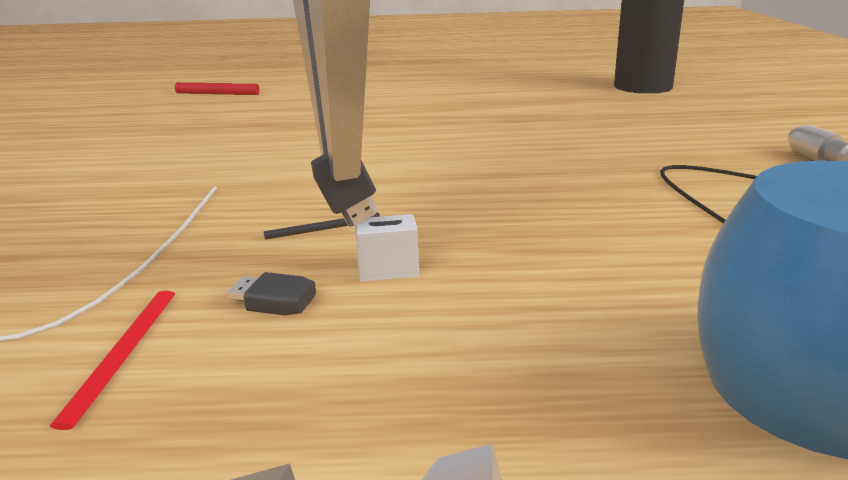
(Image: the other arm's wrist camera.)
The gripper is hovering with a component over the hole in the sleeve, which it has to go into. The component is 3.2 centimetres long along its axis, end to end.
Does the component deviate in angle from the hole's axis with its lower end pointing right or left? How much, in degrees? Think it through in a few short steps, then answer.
Lower end at [363, 218]
10 mm back along its center line: [353, 199]
If it were straight, that would be at [362, 196]
The difference has a component of 9.0 px left
At about 2.42 px/mm, that's 9.0 / 2.42 = 3.7 mm
Its top leans asin(3.7 / 10) = 22° that way, so its lower end points right
So: 22° right

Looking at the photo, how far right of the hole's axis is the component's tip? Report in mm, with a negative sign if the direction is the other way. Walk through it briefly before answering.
Lower end at [363, 218], hole at [385, 223]
Gap along the axis ≈ 2.8 mm
Pushed straight in, it lands at [364, 224]
Its miss has a component of 21.7 px left
Scale that way ≈ 2.37 px/mm
Offset = 21.7 / 2.37 = 9.2 mm
So: -9.2

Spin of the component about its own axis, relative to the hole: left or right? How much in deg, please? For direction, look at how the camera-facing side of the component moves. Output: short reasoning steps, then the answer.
Across its lower end, its midline runs from [349, 227] to [378, 210]
Matched to the hole, that would run from [348, 225] to [378, 211]
So it's rolled about 13° right
So: 13° right

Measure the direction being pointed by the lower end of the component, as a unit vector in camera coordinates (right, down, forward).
[0.39, 0.81, 0.45]
